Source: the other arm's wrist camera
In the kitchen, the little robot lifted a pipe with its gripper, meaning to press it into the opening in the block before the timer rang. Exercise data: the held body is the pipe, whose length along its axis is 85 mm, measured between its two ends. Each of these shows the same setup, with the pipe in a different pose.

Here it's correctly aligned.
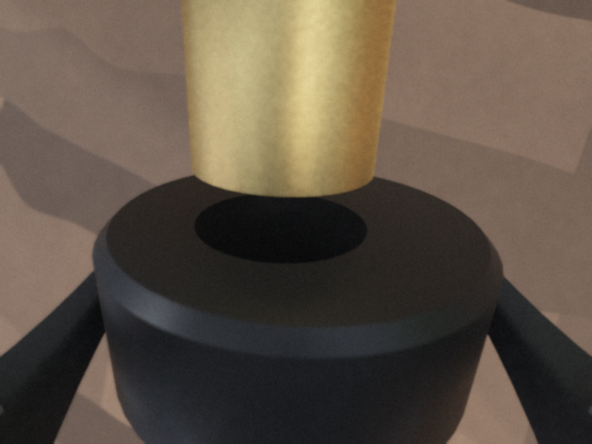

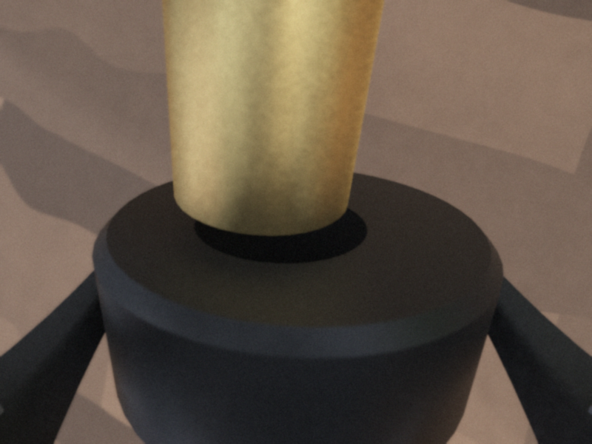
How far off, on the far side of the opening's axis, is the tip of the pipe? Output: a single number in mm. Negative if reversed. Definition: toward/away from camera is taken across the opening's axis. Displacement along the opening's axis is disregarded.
1.4
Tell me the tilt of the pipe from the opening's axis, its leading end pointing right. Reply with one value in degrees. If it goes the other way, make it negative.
-2.6
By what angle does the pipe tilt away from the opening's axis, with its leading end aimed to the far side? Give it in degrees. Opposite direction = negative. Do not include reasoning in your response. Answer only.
5.9
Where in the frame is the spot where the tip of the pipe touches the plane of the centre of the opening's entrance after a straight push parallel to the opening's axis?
(262, 217)
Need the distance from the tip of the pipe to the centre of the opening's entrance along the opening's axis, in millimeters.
5.1 mm

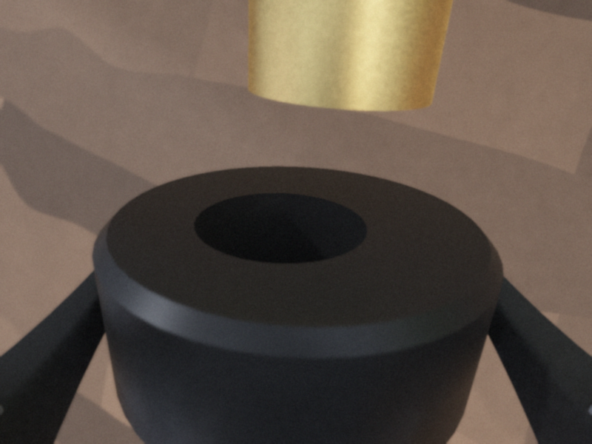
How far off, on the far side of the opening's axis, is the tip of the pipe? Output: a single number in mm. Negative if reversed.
4.6
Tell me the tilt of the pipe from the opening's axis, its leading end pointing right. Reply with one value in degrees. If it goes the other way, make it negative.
-1.0
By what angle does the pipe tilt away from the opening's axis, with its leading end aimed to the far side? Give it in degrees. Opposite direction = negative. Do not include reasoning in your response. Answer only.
2.4
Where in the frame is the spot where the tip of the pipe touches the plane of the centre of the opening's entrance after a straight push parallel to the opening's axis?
(328, 214)
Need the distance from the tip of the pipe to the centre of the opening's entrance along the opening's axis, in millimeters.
21.7 mm

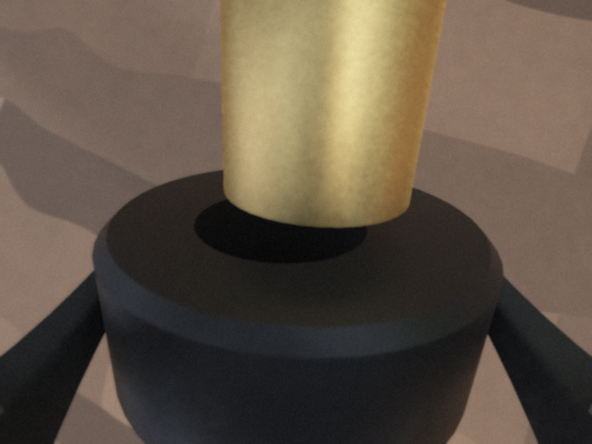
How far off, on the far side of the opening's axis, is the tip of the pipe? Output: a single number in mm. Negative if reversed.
-2.7
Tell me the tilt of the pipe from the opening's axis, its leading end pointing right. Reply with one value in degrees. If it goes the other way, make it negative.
-0.5
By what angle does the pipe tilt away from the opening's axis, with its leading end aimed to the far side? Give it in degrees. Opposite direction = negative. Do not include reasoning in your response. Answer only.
0.2
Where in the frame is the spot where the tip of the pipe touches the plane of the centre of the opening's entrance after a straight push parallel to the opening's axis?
(313, 229)
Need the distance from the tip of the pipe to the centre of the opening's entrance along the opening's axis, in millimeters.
7.2 mm

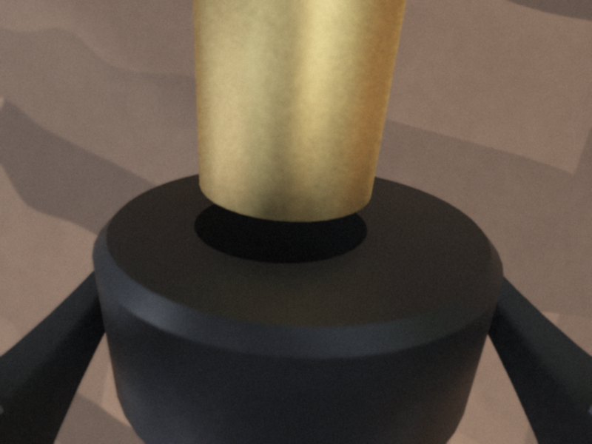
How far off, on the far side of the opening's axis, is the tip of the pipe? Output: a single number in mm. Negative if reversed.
2.4
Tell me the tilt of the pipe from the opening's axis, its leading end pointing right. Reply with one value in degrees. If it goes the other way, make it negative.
-1.9
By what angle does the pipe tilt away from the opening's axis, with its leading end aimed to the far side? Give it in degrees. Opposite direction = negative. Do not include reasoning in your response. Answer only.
3.5
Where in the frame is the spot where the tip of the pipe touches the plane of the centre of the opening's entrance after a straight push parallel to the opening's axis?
(285, 216)
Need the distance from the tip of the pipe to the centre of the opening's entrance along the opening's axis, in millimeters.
6.4 mm

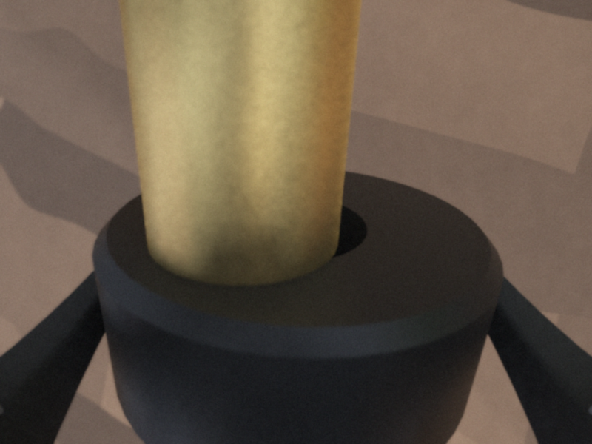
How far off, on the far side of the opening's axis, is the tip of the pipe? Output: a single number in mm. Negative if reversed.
-6.1
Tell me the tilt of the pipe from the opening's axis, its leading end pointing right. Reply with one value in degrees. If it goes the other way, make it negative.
0.0
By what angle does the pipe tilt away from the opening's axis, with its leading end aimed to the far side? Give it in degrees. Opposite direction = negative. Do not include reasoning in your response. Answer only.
0.0
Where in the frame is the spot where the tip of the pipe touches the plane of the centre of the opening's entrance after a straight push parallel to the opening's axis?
(245, 235)
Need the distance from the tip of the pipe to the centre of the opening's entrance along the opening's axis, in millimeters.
0.1 mm

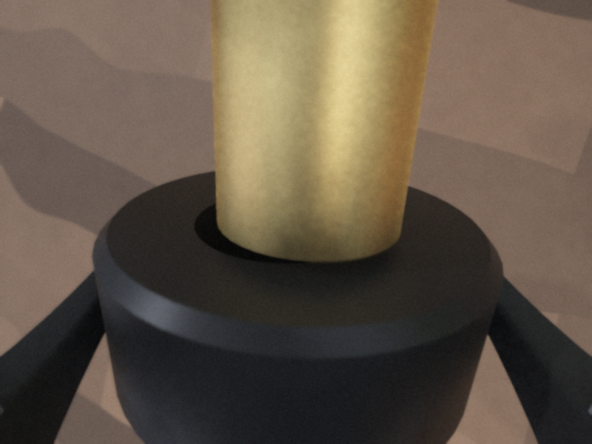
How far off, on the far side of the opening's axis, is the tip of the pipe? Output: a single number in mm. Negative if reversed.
-3.9
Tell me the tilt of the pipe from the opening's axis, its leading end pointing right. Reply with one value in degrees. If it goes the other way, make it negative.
-0.2
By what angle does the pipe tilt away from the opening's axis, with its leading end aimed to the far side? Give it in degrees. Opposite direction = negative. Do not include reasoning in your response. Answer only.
-1.2
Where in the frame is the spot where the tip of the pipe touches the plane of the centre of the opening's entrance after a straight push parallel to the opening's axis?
(307, 231)
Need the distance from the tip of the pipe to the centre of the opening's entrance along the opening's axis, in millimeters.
2.3 mm

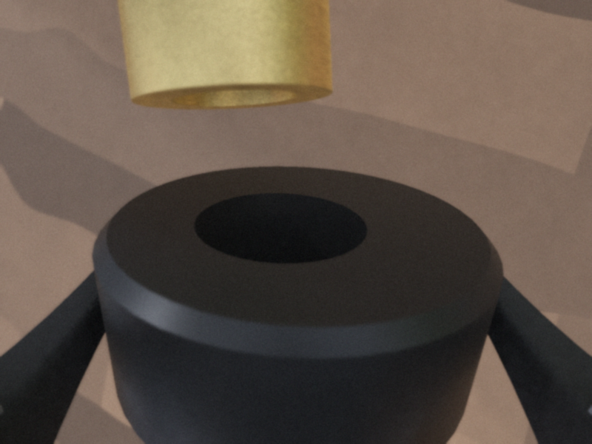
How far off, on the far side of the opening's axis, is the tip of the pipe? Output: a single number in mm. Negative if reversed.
-0.5
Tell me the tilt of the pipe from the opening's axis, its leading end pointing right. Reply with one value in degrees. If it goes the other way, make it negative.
4.9
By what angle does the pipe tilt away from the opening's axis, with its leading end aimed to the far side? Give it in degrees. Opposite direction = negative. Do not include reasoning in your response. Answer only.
-12.8
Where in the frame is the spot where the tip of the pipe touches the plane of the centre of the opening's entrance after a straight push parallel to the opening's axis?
(237, 222)
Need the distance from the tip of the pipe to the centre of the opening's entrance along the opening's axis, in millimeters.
20.6 mm
